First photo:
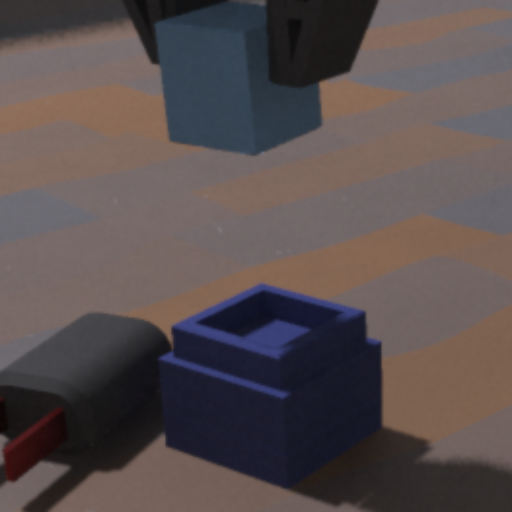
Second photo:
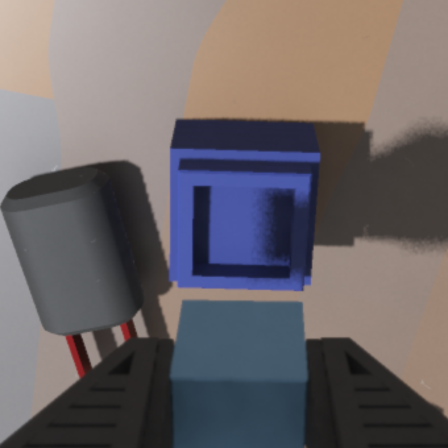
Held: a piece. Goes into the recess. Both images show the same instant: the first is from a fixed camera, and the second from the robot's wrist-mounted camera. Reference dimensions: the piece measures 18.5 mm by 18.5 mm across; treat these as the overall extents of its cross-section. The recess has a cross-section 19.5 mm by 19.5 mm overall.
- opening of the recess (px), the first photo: [269, 317]
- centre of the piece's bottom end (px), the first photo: [246, 134]
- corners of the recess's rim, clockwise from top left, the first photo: [193, 322], [263, 289], [344, 311], [277, 347]
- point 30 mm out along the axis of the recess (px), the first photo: [261, 158]
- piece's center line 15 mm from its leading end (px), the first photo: [238, 46]
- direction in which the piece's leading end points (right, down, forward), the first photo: [0.03, 0.89, 0.45]
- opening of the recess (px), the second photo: [242, 233]
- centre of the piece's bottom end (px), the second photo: [242, 349]
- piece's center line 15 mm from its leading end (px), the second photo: [239, 410]
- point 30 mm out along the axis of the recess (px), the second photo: [243, 313]
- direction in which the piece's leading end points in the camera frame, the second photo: [0.03, -0.42, 0.91]
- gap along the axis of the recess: 35.1 mm
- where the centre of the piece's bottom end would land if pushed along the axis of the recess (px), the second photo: [241, 249]
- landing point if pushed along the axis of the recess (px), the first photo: [257, 323]
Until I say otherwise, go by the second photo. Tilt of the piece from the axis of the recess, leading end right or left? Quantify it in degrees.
right, 1.6 degrees
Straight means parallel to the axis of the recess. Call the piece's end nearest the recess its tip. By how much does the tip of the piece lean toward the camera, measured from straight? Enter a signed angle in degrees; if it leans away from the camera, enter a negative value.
1.7°
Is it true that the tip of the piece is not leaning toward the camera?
No
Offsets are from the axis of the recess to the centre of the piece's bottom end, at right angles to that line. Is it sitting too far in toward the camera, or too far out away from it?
Too far out away from it
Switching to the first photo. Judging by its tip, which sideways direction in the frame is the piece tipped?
Right
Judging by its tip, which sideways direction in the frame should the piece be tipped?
Left
